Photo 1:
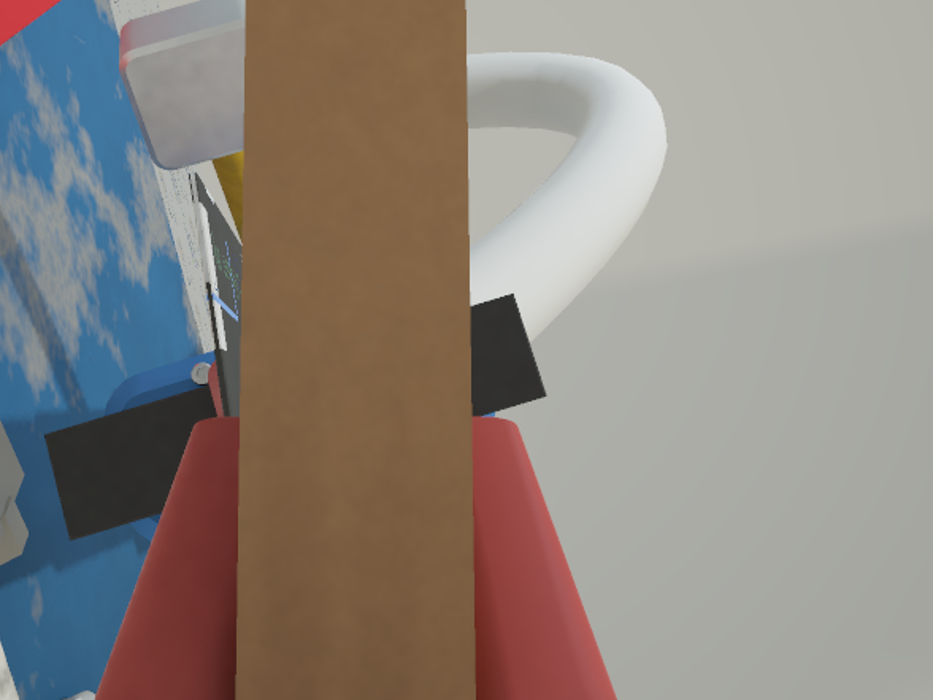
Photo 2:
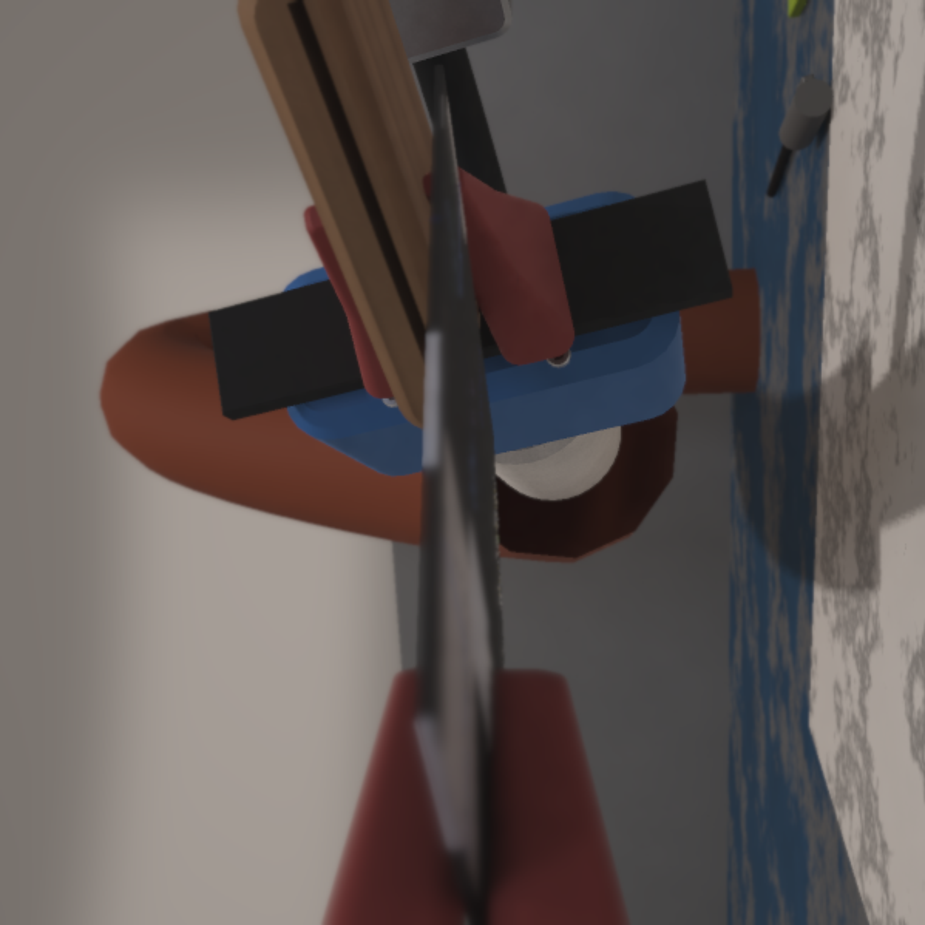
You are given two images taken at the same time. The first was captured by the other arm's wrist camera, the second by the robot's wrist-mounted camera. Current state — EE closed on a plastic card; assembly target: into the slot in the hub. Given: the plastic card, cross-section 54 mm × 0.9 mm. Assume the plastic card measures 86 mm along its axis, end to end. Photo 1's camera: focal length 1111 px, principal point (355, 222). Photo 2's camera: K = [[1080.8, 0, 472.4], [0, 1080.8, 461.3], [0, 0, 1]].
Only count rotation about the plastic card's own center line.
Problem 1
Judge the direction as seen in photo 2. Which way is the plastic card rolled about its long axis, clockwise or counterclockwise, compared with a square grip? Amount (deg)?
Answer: Counterclockwise, 7 deg
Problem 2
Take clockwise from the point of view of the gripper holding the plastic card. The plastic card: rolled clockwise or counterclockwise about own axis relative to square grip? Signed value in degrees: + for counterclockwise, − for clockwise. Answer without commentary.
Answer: 7
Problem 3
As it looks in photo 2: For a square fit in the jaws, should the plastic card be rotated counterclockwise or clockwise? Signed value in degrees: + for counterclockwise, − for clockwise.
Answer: -7
